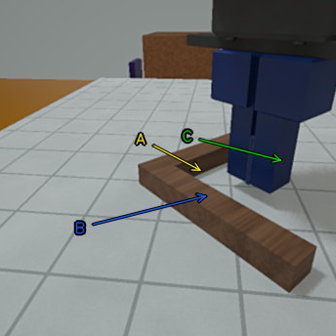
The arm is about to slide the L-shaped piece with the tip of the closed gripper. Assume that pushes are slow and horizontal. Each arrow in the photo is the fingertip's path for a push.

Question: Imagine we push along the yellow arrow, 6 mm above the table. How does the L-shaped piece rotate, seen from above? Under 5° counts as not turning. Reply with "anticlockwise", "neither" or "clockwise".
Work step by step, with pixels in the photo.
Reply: The push goes from [153, 145] to [200, 170].
In the photo, it goes mostly right.
The center of mass is at [212, 176].
The push's line passes through the center of mass.
Pushing right, through the center of mass, slides it with almost no turn.
Answer: neither
